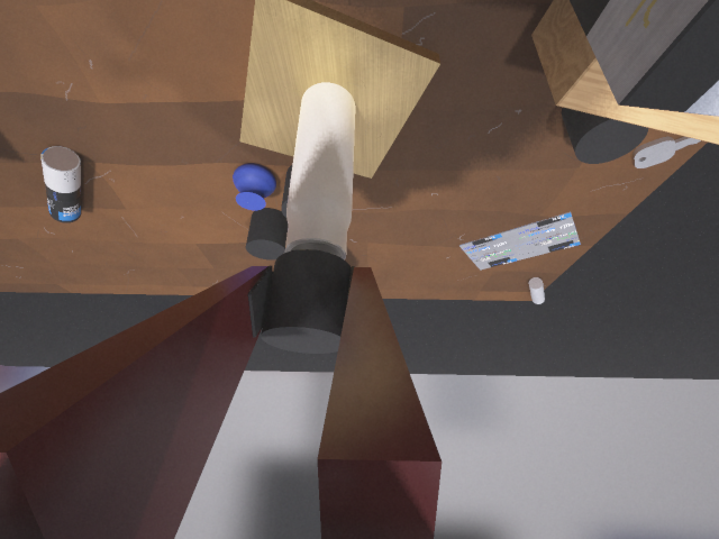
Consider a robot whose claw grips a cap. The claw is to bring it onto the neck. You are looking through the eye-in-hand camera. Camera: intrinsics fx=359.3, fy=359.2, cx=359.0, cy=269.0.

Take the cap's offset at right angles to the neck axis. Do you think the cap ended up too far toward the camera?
Yes
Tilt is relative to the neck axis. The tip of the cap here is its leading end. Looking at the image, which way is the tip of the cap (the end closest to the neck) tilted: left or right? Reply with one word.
right
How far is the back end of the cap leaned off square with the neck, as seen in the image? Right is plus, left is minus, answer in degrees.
-2°
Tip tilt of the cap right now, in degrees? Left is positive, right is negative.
-2°
